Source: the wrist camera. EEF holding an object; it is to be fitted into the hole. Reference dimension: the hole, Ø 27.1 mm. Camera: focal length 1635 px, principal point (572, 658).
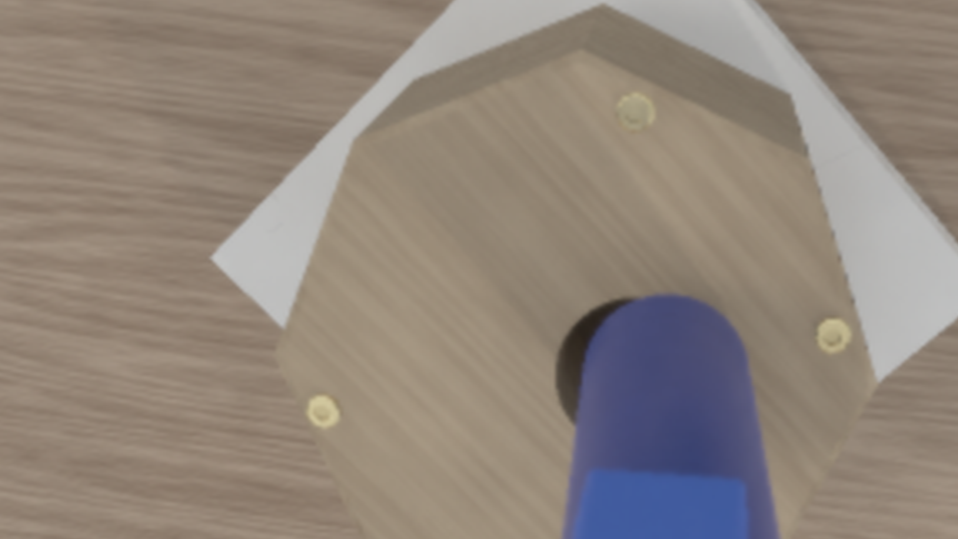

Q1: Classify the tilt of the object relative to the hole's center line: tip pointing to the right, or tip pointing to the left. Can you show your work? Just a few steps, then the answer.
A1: Tip at (665, 373)
30 mm back along its center line: (667, 434)
If it were straight, that would be at (661, 439)
The difference has a component of 5.5 px to the right
At about 6.86 px/mm, that's 5.5 / 6.86 = 0.8 mm
Its rear end leans asin(0.8 / 30) = 2° that way, so its tip points to the left
Final answer: Left

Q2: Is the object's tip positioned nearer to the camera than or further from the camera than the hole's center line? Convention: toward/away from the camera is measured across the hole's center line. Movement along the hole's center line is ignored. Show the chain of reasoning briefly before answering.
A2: Tip at (665, 373), hole at (636, 377)
Gap along the axis ≈ 5.2 mm
Pushed straight in, it lands at (666, 363)
Its miss has a component of 16.3 px nearer to the camera
Scale that way ≈ 5.84 px/mm
Offset = 16.3 / 5.84 = 2.8 mm
Final answer: Nearer

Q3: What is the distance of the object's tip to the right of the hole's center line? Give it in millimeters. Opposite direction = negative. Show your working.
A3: Tip at (665, 373), hole at (636, 377)
Gap along the axis ≈ 5.2 mm
Pushed straight in, it lands at (666, 363)
Its miss has a component of 29.0 px to the right
Scale that way ≈ 6.05 px/mm
Offset = 29.0 / 6.05 = 4.8 mm
Final answer: 4.8

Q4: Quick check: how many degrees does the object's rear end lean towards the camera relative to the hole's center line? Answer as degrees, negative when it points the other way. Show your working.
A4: Tip at (665, 373)
30 mm back along its center line: (667, 434)
If it were straight, that would be at (661, 439)
The difference has a component of 5.0 px nearer to the camera
At about 6.49 px/mm, that's 5.0 / 6.49 = 0.8 mm
Its rear end leans asin(0.8 / 30) = 2° that way, so its tip points further from the camera
Final answer: 2

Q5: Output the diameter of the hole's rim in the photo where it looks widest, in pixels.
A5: 163

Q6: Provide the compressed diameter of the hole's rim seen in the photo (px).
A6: 156

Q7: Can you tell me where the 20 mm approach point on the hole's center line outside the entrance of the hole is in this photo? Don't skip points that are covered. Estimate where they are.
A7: (631, 418)
